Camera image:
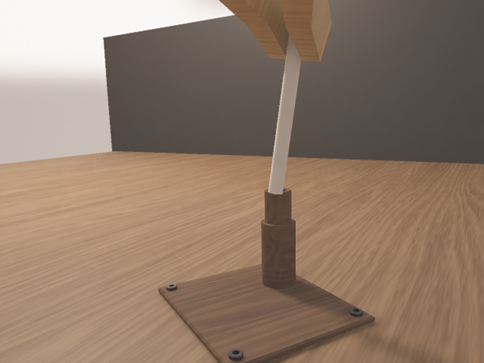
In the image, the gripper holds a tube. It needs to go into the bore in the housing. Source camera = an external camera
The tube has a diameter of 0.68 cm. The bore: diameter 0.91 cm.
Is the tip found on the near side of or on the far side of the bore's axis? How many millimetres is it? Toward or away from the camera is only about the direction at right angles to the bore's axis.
Unclear from this view: somewhere between 14.0 mm to the near side and 2.0 mm to the near side. A closer look or another angle would help.
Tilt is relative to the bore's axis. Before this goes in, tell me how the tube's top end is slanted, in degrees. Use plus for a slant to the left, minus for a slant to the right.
-8°
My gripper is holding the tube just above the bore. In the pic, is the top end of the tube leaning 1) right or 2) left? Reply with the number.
1
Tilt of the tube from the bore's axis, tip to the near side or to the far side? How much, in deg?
far side, 3°
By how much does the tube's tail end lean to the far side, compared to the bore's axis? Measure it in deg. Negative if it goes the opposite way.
-3
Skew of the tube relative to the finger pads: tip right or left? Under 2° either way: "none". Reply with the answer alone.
none
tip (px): [275, 192]
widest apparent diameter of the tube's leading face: 14 px
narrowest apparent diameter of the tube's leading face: 3 px
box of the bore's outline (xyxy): [268, 188, 286, 191]
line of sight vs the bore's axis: 79°
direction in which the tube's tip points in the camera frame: [-0.11, 0.97, 0.23]
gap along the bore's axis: 0.7 mm
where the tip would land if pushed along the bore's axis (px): [275, 193]
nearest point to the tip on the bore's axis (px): [277, 188]
